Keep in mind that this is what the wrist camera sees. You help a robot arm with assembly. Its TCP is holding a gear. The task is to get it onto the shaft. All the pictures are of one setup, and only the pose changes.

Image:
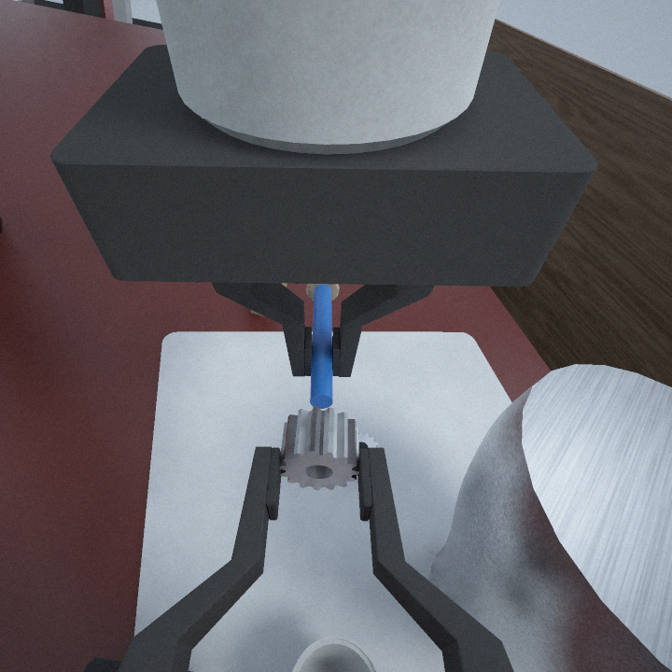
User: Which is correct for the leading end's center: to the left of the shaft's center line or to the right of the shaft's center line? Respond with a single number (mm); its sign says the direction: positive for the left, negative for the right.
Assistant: 0.0

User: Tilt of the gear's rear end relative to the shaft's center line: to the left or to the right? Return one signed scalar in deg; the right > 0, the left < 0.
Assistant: -2

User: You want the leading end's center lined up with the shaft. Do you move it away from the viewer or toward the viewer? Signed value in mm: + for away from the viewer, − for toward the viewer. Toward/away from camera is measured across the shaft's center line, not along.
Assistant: 0.0
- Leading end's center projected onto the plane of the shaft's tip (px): [321, 401]

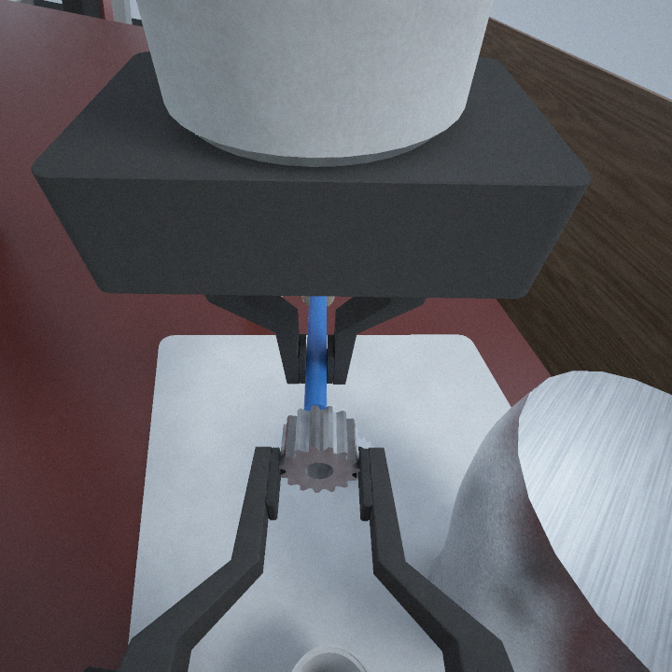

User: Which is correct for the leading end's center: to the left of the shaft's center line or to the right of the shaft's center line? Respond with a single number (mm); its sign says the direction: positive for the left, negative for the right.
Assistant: -1.6

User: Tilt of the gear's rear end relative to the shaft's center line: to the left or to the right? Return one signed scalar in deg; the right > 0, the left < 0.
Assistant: 0

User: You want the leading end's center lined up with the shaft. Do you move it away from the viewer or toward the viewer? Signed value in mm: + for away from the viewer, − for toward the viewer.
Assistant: 0.1
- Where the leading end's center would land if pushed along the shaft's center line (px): [320, 410]

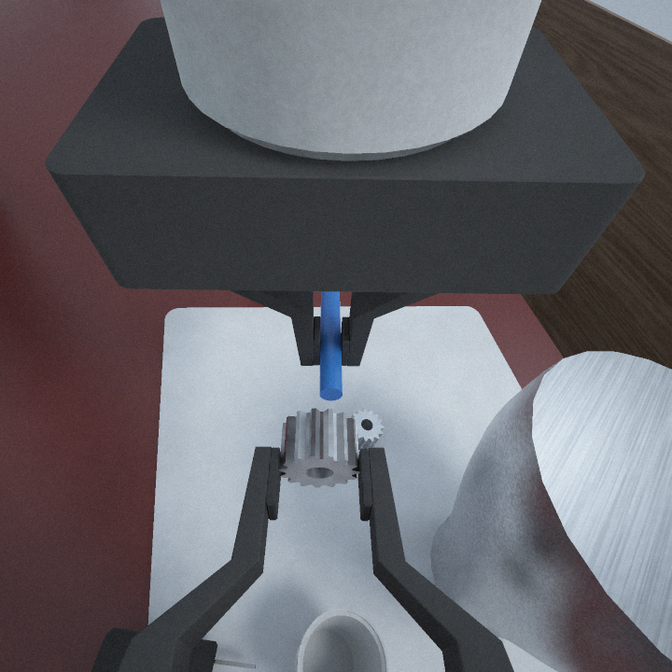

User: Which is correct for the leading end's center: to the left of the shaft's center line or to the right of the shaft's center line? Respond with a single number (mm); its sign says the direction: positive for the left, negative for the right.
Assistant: 3.5

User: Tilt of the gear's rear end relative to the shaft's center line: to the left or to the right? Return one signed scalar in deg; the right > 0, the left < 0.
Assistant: 0

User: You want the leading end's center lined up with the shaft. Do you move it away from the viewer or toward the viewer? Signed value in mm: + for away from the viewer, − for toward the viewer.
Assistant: -1.1
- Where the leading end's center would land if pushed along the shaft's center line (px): [320, 396]

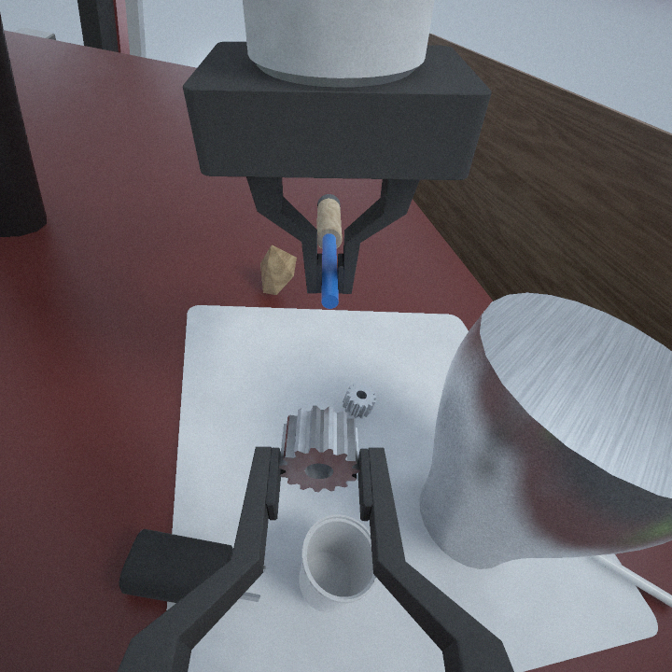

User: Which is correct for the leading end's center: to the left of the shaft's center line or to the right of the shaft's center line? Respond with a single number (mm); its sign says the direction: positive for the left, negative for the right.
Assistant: 3.5

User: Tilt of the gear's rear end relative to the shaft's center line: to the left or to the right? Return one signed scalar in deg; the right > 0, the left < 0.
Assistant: -1

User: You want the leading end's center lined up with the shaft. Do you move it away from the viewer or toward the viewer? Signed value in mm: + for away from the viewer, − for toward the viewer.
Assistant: 0.4
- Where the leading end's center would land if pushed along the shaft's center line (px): [322, 301]

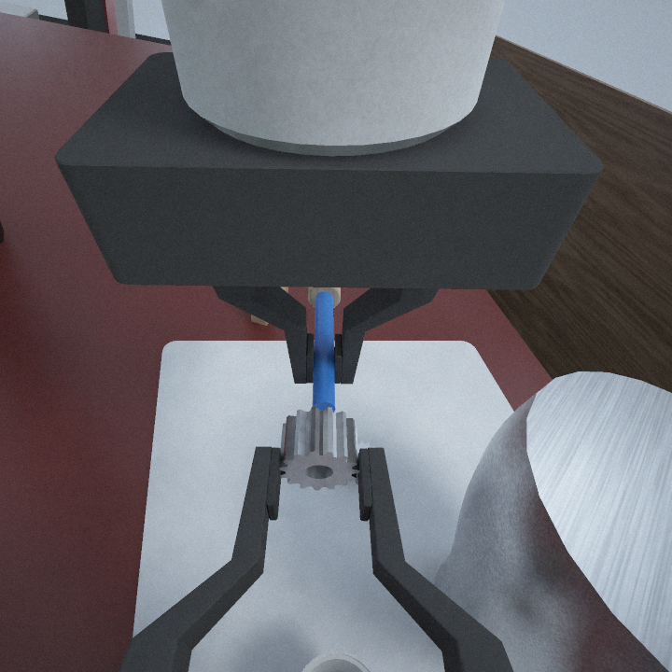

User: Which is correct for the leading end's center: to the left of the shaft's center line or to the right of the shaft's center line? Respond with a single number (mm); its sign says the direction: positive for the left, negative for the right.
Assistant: 1.2

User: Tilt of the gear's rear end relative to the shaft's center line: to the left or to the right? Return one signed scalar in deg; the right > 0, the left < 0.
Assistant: 0

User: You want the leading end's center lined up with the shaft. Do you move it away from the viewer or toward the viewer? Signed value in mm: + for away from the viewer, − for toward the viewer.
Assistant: 0.3
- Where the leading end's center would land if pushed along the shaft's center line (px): [319, 408]

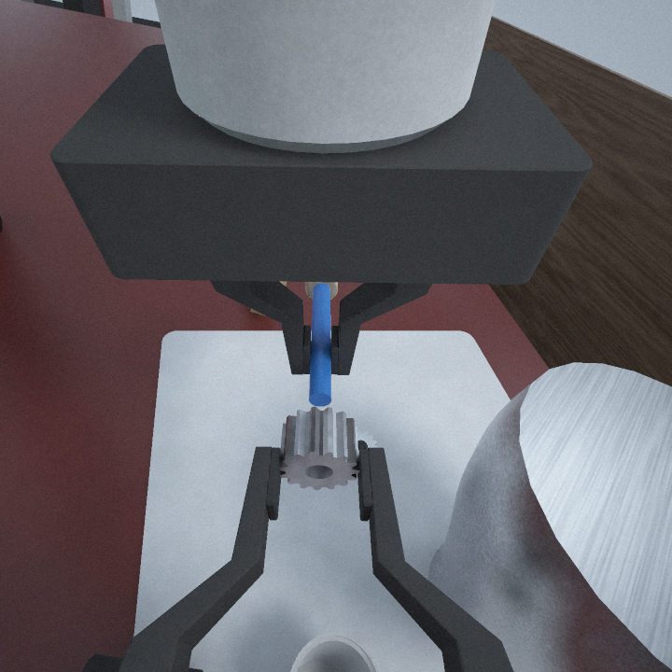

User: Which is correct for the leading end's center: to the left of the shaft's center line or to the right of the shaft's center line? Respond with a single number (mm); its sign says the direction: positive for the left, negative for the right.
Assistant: 0.0

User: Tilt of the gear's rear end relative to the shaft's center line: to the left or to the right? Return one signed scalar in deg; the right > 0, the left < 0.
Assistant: 0

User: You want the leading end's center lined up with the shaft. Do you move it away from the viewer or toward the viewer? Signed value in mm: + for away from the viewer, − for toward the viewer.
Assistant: 0.2
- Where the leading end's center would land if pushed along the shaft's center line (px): [320, 399]

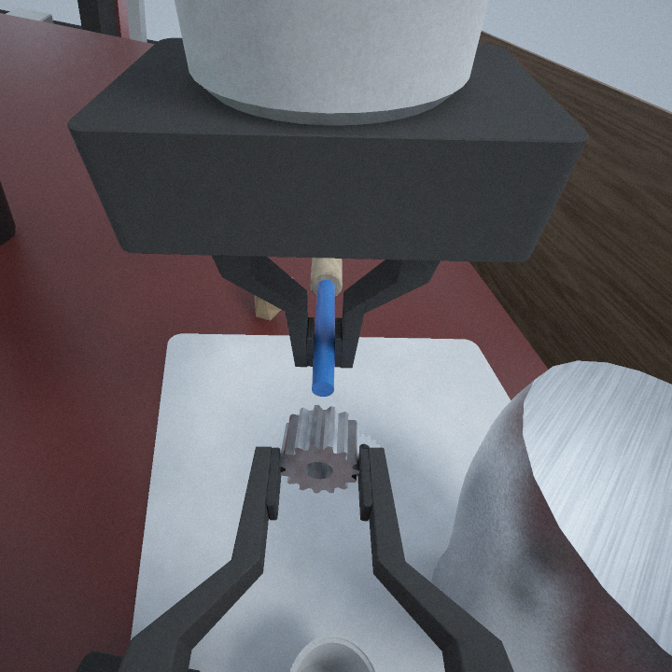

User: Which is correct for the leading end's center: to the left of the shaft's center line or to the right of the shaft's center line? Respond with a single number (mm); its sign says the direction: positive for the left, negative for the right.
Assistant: -0.2

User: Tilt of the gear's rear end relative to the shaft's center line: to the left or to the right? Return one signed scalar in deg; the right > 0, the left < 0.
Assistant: -3

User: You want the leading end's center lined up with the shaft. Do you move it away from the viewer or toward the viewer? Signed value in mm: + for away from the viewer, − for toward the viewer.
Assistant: -3.4
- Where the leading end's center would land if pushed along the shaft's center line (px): [323, 396]
